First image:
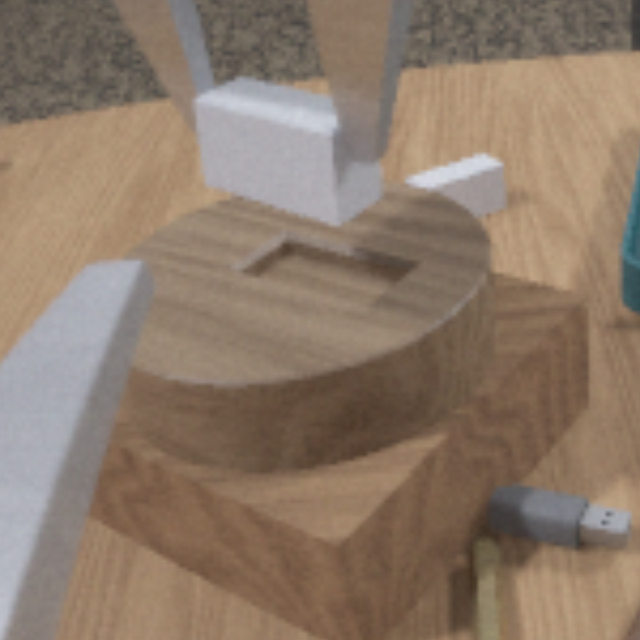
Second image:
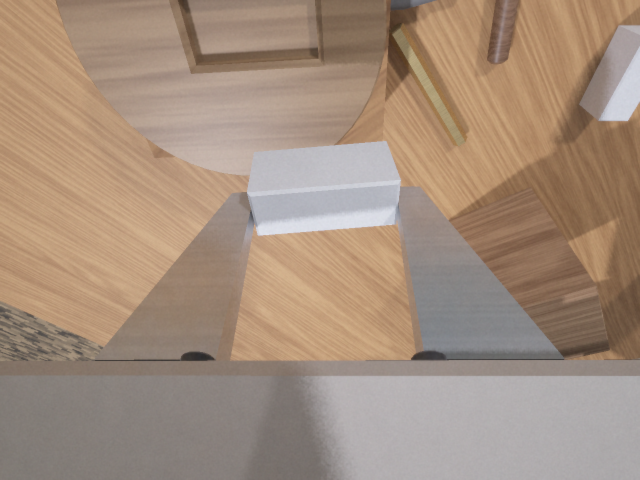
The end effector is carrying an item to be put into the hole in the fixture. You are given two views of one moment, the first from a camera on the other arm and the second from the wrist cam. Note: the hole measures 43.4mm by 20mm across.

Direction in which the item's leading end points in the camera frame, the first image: [-0.02, 0.79, 0.61]
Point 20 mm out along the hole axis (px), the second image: [237, 50]
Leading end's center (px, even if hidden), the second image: [321, 166]

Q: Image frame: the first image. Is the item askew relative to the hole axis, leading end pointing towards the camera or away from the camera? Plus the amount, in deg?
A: Away, 3.1°
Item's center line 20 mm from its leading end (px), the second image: [325, 208]
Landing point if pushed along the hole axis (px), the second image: [324, 112]

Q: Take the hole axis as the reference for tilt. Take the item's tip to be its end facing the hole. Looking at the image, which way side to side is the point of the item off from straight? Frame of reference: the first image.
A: Left

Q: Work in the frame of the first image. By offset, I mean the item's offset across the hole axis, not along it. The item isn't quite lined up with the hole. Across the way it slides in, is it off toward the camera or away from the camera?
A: toward

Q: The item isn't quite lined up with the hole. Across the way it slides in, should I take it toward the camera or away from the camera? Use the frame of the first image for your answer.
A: away
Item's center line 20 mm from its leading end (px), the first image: [282, 106]
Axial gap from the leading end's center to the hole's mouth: 37.7 mm
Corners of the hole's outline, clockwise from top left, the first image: [236, 266], [285, 233], [411, 264], [363, 302]
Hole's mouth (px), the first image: [321, 265]
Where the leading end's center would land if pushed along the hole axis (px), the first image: [318, 341]
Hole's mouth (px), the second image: [250, 31]
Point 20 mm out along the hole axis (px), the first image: [310, 196]
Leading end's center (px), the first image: [291, 193]

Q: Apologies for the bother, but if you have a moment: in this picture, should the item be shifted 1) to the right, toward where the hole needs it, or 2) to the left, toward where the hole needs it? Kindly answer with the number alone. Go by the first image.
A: 1

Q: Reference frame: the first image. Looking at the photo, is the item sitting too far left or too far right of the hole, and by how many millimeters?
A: Too far left, 4.1 mm

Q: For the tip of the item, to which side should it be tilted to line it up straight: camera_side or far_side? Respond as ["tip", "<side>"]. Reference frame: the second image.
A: ["tip", "camera_side"]

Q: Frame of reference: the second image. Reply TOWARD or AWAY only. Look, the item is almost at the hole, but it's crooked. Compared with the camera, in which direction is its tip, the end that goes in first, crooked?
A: AWAY
